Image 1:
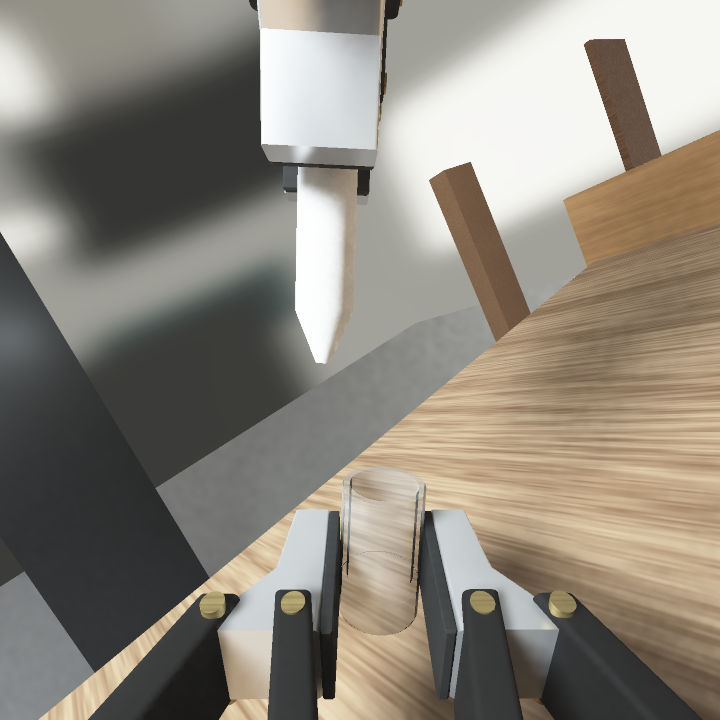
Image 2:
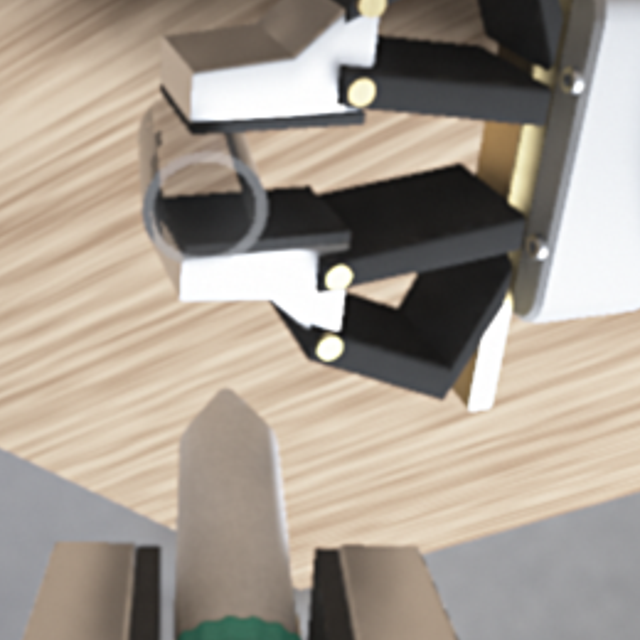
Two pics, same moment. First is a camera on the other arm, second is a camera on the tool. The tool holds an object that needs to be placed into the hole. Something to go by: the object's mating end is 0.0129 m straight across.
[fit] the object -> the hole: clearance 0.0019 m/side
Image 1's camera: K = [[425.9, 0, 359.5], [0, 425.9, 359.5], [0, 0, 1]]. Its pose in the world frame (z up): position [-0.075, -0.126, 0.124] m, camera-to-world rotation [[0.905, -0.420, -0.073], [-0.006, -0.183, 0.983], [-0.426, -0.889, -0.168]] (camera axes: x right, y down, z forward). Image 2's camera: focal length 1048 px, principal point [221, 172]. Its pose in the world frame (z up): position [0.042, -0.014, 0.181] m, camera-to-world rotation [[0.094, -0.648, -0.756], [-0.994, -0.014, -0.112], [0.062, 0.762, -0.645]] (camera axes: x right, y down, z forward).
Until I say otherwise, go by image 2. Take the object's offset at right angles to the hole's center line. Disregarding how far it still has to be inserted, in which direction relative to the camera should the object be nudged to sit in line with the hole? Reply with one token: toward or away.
toward

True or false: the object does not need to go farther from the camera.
True
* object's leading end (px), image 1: [323, 362]
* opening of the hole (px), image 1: [384, 483]
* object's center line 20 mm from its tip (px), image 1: [325, 272]
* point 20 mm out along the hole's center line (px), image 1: [388, 404]
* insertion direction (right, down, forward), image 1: [-0.04, 0.98, 0.18]
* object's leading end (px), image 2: [226, 397]
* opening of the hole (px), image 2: [204, 210]
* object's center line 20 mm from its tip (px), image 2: [229, 492]
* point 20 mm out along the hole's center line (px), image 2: [216, 267]
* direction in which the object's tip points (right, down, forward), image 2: [-0.02, -0.38, 0.93]
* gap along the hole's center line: 30 mm
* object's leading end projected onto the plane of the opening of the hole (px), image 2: [207, 295]
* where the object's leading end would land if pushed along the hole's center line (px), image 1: [319, 484]
